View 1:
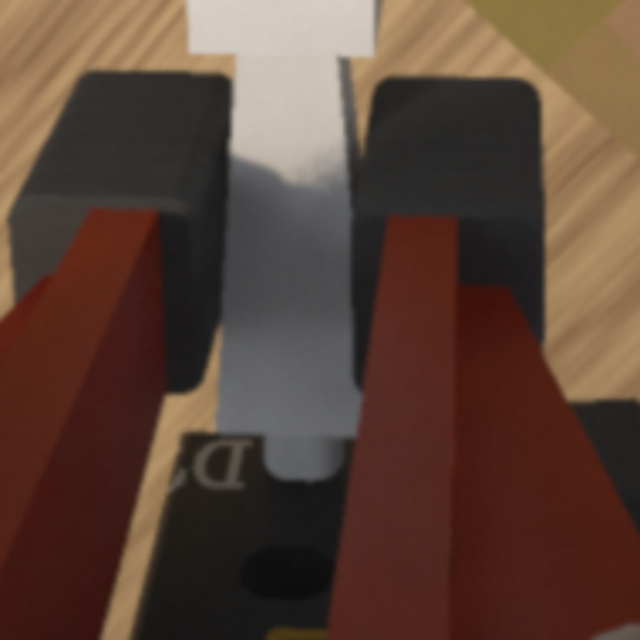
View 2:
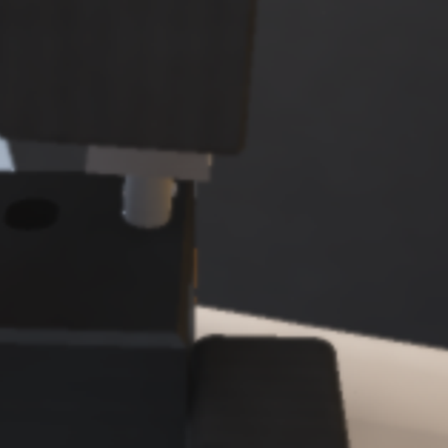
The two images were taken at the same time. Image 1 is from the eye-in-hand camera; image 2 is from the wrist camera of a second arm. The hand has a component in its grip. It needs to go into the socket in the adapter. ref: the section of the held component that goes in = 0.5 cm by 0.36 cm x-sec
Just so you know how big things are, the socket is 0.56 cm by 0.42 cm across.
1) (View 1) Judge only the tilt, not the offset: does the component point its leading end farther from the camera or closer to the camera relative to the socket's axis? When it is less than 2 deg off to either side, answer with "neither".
Closer

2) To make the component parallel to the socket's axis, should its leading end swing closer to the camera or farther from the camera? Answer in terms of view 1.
Farther

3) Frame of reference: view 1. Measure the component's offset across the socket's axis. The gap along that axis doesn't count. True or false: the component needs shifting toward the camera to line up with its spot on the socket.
True

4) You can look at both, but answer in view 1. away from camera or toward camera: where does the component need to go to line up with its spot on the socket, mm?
toward camera, 8.9 mm

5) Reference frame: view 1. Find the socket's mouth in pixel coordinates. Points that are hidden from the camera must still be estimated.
[287, 572]

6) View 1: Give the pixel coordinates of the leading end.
[303, 462]

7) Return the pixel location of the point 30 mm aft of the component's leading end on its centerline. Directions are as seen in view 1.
[292, 35]

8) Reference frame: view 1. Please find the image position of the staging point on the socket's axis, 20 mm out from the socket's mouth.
[271, 290]

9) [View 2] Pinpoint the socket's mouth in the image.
[31, 214]

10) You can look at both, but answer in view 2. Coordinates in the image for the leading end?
[146, 213]

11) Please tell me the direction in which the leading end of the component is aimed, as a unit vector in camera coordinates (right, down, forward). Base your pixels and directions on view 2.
[-0.05, 0.93, 0.35]

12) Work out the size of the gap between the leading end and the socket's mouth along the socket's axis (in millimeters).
0.3 mm

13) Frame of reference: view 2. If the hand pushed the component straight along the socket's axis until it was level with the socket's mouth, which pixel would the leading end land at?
[146, 216]

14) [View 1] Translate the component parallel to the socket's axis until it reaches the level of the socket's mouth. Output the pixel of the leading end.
[304, 465]
